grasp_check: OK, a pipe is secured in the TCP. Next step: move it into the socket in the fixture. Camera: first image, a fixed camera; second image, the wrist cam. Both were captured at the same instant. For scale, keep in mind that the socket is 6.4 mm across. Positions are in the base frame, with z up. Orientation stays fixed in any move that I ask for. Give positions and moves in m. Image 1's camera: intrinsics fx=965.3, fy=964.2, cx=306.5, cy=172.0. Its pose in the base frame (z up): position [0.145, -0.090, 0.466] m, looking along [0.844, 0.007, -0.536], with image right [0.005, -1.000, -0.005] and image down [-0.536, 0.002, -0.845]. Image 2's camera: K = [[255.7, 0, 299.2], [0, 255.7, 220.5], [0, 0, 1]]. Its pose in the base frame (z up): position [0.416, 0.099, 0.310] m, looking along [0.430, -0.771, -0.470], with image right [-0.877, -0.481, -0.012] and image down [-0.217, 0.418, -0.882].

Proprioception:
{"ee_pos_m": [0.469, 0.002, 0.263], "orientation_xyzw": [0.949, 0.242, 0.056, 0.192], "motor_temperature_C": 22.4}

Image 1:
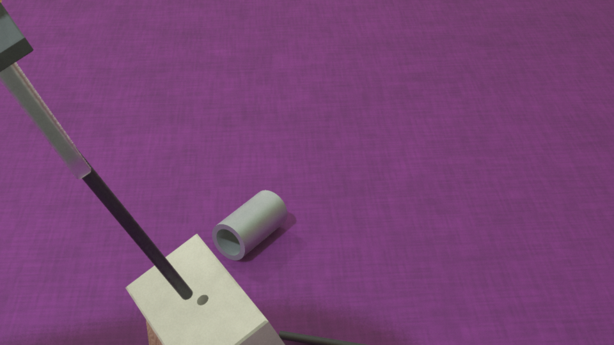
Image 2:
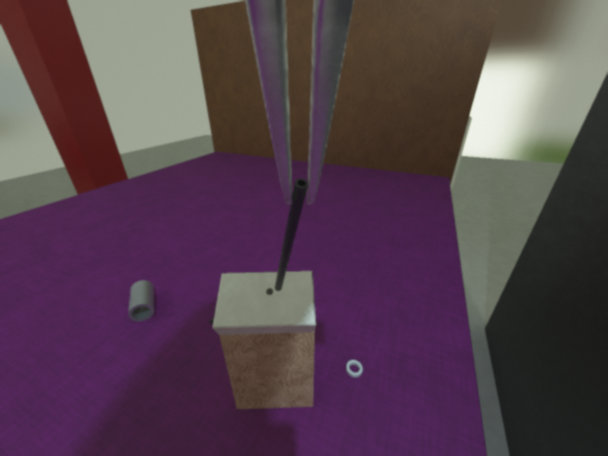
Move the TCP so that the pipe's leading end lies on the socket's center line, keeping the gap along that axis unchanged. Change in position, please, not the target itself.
[0.009, 0.001, 0.002]
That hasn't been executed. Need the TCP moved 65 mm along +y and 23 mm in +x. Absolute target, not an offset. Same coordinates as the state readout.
[0.492, 0.067, 0.263]
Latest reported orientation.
[0.949, 0.242, 0.056, 0.192]
